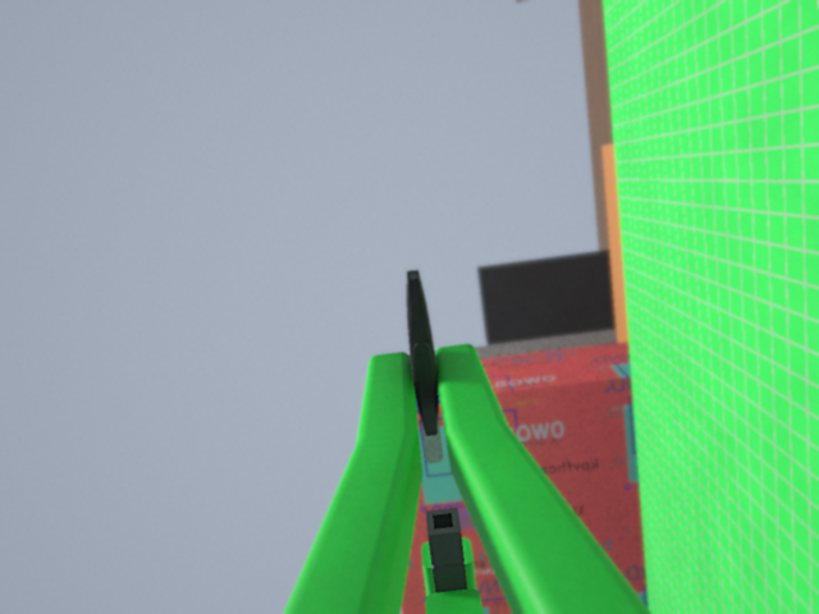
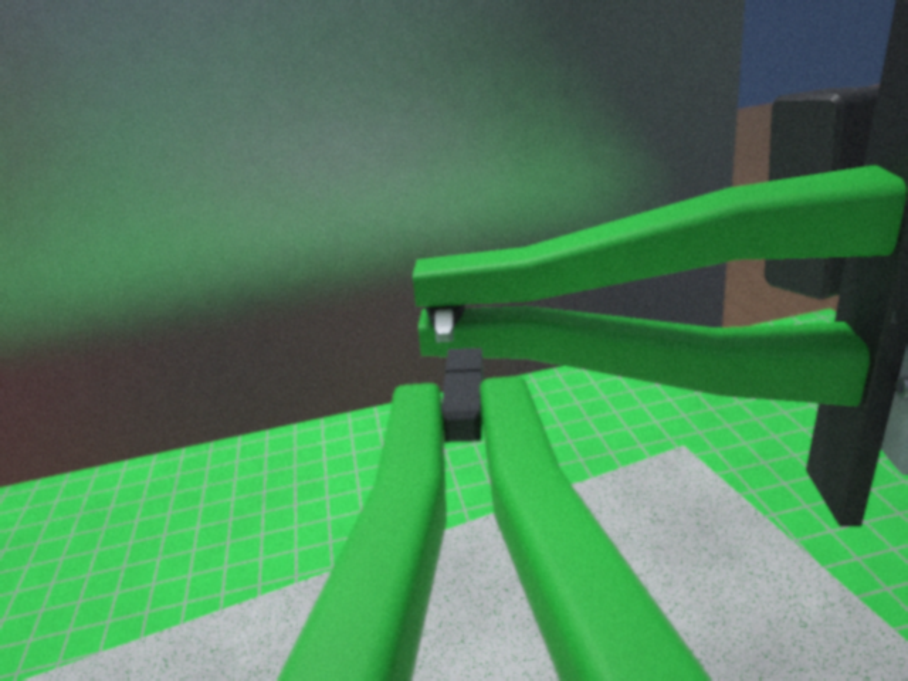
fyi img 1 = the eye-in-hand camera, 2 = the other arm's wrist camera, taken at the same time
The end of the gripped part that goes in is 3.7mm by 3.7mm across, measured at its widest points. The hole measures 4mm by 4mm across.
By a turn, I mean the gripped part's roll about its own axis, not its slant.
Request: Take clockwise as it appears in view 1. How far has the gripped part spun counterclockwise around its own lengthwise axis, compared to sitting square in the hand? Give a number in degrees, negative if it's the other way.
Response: 0
